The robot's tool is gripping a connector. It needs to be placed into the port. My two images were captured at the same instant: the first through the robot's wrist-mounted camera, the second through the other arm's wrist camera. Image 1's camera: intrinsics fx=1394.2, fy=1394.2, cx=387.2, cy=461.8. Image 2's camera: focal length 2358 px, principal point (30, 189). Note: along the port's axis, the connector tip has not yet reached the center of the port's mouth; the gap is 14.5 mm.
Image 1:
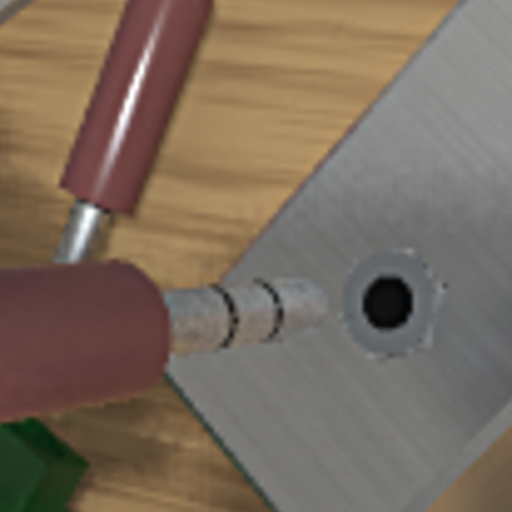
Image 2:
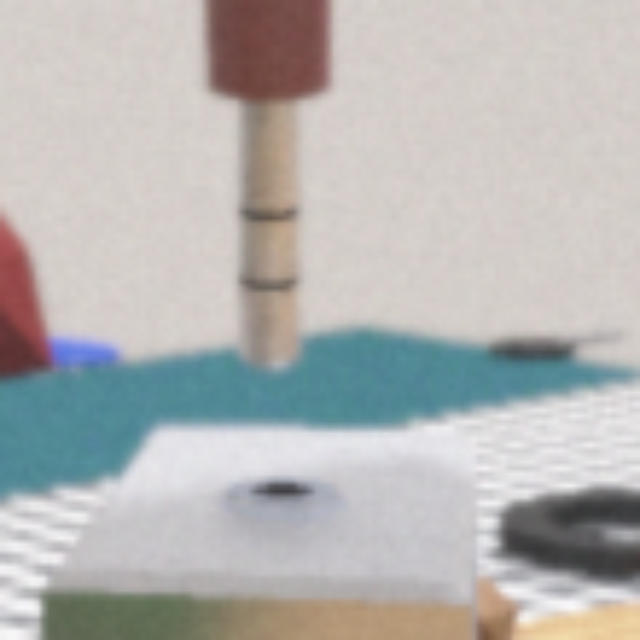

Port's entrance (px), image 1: (388, 303)
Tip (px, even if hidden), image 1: (307, 305)
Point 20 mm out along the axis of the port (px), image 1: (308, 285)
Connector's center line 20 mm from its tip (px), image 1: (189, 320)
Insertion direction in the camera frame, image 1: [0.42, -0.01, 0.91]
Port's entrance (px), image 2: (282, 490)
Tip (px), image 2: (269, 361)
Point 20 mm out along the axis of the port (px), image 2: (281, 305)
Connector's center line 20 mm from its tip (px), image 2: (268, 179)
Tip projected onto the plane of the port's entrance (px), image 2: (270, 497)
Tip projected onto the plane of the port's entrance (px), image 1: (365, 316)

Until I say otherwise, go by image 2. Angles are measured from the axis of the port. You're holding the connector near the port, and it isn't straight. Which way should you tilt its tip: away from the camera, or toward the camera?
toward

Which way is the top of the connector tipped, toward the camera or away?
toward

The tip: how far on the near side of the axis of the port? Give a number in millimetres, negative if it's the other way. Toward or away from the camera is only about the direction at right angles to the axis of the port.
3

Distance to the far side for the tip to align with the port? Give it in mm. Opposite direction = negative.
3

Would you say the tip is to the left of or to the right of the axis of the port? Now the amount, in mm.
1 mm left

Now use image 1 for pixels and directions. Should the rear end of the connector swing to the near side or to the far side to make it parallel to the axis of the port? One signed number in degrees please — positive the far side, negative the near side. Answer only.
-5

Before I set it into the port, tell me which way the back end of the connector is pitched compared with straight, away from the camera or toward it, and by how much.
Away from the camera by 5°

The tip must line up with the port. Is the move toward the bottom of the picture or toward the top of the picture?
Up

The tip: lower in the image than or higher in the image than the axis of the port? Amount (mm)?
2 mm lower
